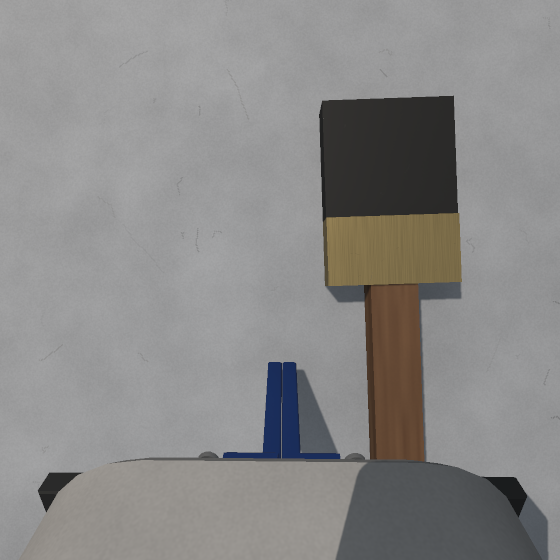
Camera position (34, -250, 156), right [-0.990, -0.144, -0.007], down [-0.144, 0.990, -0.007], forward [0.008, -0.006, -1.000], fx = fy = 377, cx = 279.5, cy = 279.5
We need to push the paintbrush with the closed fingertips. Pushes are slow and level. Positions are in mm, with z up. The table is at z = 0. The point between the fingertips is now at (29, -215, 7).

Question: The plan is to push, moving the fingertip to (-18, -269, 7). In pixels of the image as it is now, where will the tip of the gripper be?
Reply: (419, 253)

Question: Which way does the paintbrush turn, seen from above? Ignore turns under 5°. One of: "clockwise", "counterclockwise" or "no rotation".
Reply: no rotation
